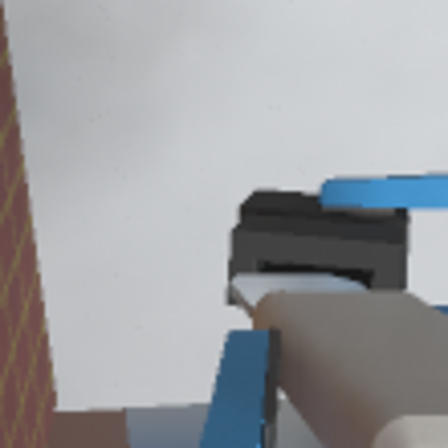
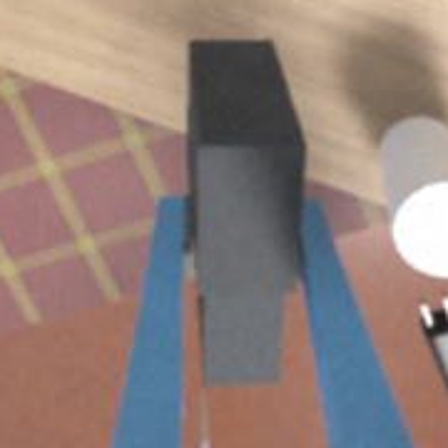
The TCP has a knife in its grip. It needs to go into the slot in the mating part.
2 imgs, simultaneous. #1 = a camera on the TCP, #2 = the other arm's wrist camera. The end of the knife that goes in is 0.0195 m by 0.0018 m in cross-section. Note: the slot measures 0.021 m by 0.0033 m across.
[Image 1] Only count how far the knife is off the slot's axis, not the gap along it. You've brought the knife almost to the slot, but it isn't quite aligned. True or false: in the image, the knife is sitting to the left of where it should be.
True

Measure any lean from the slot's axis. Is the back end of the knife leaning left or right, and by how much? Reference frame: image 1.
Right, 16.9°

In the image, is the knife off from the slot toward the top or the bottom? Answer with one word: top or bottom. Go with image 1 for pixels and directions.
top
